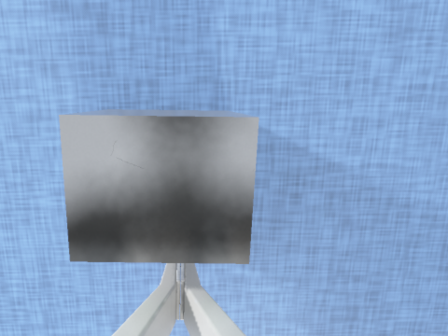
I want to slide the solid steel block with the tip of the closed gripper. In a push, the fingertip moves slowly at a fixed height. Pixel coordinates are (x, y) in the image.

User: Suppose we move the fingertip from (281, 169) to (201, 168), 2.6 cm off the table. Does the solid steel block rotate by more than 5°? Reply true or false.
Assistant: false
